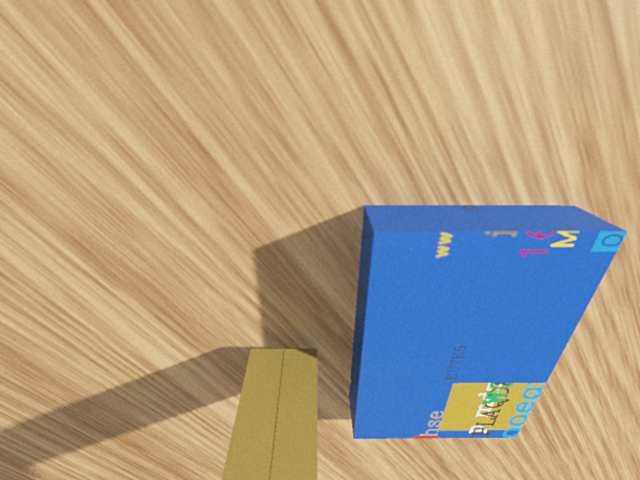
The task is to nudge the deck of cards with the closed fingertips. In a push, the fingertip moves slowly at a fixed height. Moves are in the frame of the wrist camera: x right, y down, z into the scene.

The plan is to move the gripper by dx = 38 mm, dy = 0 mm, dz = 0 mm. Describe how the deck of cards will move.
It slides, and turns counterclockwise by about 10° (seen from above).

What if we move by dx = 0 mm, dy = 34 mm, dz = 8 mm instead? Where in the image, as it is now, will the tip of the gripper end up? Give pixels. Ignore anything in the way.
(287, 439)
